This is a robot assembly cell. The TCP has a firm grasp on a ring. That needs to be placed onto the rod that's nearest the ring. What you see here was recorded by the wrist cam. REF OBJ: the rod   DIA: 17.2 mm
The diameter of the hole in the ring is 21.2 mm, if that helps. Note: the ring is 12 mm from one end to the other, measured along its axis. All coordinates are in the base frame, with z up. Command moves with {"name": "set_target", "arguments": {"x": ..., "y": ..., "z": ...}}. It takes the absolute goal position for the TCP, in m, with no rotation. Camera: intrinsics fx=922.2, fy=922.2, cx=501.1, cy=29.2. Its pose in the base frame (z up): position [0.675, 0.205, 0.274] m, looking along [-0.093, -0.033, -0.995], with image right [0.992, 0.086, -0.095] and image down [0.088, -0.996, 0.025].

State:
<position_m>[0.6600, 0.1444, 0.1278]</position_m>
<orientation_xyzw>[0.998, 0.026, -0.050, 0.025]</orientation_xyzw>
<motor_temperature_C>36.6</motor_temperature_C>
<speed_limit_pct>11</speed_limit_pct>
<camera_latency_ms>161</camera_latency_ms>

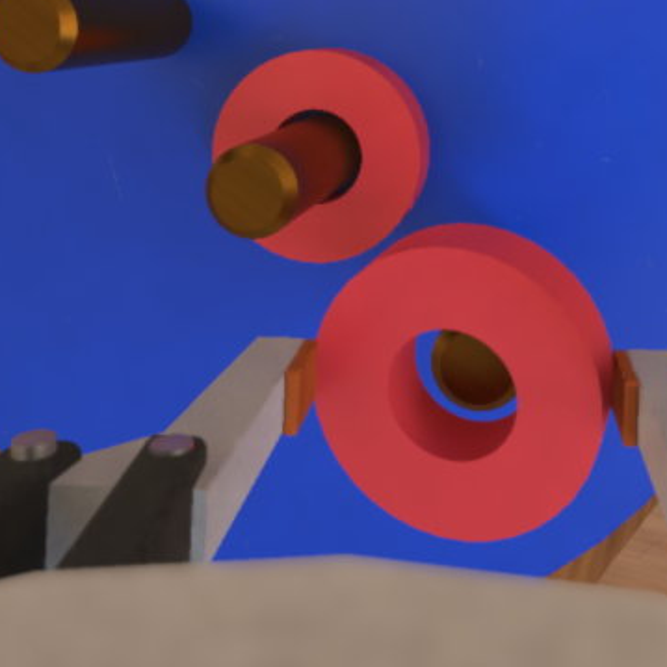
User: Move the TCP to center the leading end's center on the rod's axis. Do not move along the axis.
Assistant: {"name": "set_target", "arguments": {"x": 0.6601, "y": 0.1408, "z": 0.1278}}
